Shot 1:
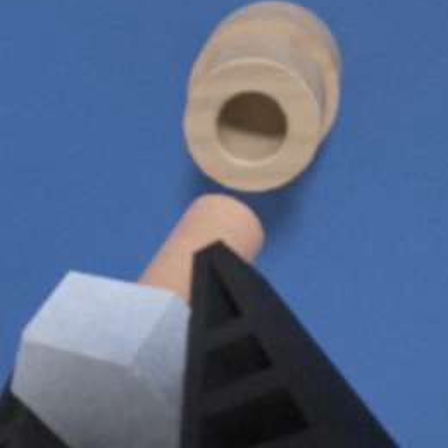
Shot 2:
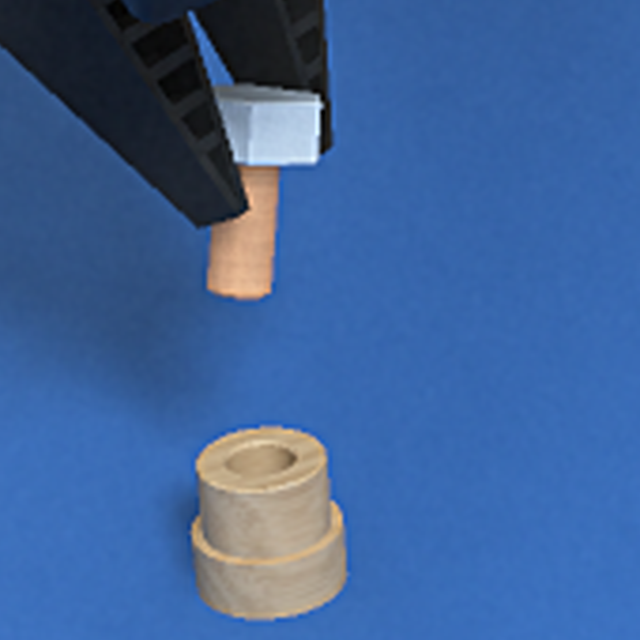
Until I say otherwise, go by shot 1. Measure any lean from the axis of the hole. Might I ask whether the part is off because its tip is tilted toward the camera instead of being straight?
Yes
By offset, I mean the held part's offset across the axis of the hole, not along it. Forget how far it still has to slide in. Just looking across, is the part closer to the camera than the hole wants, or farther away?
closer
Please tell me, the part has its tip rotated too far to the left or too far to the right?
Too far to the right.
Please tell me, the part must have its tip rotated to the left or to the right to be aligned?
To the left.
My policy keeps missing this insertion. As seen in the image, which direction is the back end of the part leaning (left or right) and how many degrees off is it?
Left, 11 degrees
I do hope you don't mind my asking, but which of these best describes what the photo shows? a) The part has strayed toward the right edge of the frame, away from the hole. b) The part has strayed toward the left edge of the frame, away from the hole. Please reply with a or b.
a
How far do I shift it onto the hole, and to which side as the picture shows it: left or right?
1 mm to the left
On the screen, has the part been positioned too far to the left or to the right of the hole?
It has been positioned too far to the right.
